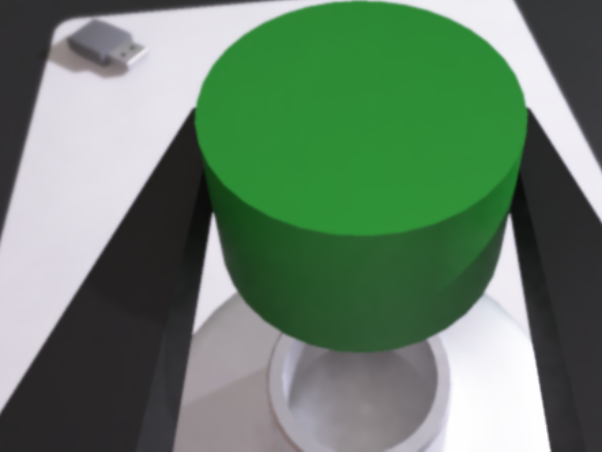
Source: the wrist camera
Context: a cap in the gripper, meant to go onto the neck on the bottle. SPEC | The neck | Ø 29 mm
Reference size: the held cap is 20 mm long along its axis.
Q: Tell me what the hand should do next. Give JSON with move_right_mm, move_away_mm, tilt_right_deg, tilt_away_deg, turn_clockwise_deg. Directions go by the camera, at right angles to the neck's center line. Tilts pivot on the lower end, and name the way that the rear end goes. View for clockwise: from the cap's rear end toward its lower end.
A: {"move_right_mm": -0.1, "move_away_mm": -0.1, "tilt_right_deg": 0, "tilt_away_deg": 0, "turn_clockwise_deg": 0}
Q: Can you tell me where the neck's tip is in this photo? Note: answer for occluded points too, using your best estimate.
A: (360, 372)
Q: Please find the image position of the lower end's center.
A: (361, 220)
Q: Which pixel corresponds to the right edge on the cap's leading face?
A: (500, 219)
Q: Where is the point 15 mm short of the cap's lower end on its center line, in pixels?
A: (361, 134)
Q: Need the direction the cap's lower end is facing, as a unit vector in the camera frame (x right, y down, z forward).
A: [0.00, 0.76, 0.65]
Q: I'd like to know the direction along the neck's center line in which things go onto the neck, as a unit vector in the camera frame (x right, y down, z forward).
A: [0.00, 0.76, 0.65]
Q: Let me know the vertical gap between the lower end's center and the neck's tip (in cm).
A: 3.83
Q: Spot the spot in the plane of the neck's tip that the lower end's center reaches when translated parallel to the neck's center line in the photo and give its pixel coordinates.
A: (361, 371)
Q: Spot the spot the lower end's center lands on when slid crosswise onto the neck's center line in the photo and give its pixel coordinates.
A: (360, 220)
